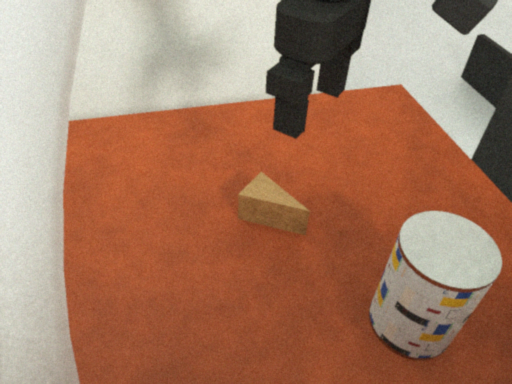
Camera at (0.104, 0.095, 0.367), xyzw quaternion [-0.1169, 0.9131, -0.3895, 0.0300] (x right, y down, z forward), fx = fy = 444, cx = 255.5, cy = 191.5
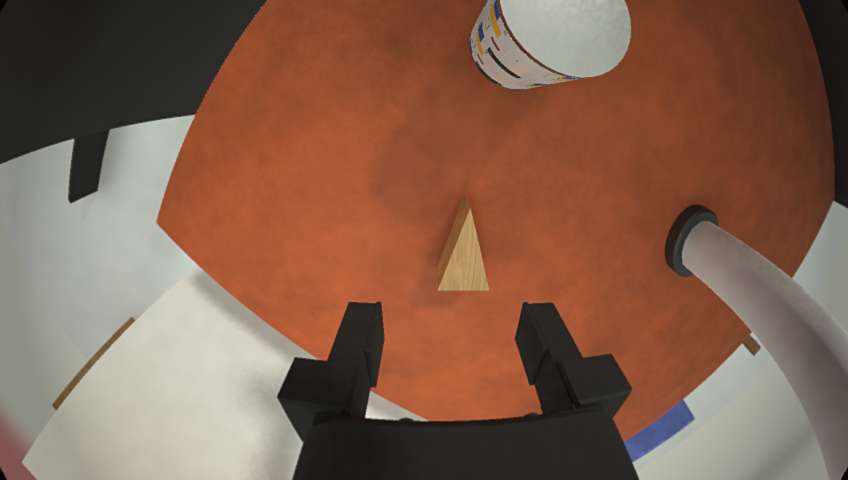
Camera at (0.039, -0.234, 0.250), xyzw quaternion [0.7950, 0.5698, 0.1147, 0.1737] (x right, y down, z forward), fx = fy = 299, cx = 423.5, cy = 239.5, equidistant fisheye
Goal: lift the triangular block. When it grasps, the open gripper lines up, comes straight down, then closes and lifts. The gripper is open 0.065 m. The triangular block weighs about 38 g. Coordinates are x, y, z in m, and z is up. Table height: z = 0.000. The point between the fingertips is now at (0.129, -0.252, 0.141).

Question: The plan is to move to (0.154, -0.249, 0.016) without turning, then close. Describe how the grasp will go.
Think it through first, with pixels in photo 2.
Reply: Open fingertips: (416, 249) and (490, 250)
Their height above the table: 0.016 m
Way in: clear.
The fingers overlap it by 0.022 m from their tips.
Width at the pads: 0.034 m
Once gripped, the pads press on it about 15° from head-on.
Weight: about 38 g
Center of mass: (463, 254), 0.003 m horizontally from the middle of where it's gripped
The pads can hold that.
Answer: It's held firmly, and lifts cleanly.

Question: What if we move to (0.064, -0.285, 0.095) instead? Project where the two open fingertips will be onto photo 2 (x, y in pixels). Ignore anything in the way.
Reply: (300, 191) and (414, 190)

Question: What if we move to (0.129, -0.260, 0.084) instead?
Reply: (383, 266) and (484, 268)

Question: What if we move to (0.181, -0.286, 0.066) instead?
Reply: (383, 318) and (464, 320)

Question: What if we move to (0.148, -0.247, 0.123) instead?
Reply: (409, 323) and (524, 322)

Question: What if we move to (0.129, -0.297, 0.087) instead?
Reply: (333, 283) and (430, 286)

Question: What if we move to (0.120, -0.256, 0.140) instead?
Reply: (369, 308) and (508, 309)

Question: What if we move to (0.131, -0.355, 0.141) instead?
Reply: (238, 351) and (333, 366)
